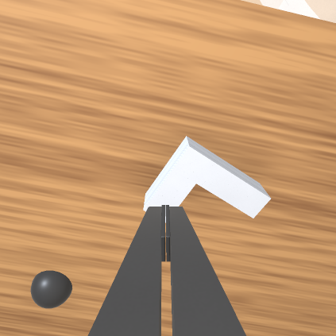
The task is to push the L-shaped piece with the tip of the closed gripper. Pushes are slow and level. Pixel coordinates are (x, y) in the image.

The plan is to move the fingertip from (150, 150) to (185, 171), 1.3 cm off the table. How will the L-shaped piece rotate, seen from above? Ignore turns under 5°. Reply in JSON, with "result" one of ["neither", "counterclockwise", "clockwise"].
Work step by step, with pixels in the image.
In the image, it goes mostly right.
The center of mass is at (201, 181).
The push's line passes through the center of mass.
Pushing right, through the center of mass, slides it with almost no turn.
Answer: {"result": "neither"}
